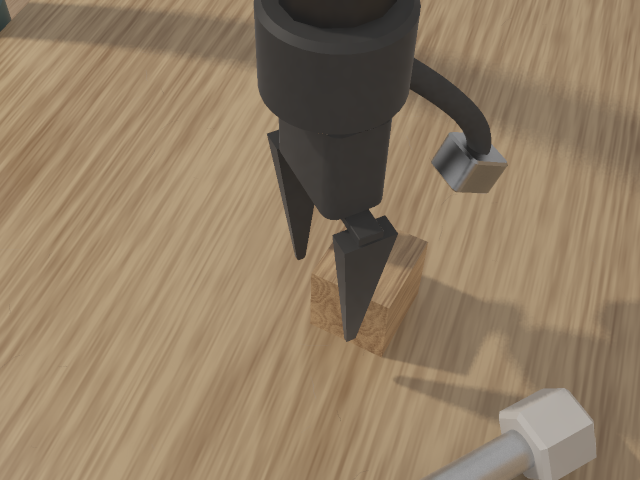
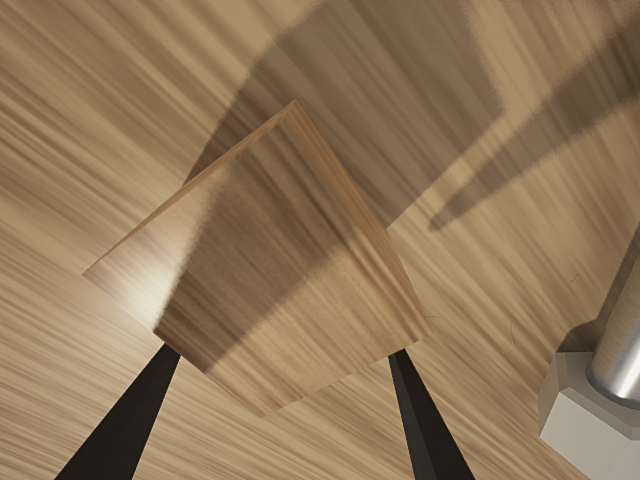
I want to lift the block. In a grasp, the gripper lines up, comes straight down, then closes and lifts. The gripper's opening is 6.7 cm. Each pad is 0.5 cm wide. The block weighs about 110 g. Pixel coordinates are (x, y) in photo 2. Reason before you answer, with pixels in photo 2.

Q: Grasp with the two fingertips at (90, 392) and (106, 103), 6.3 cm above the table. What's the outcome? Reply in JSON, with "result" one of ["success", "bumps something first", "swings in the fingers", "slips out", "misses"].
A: Way in: clear.
Between the pads: nothing. They close 0.5 cm short of it.
Answer: {"result": "misses"}
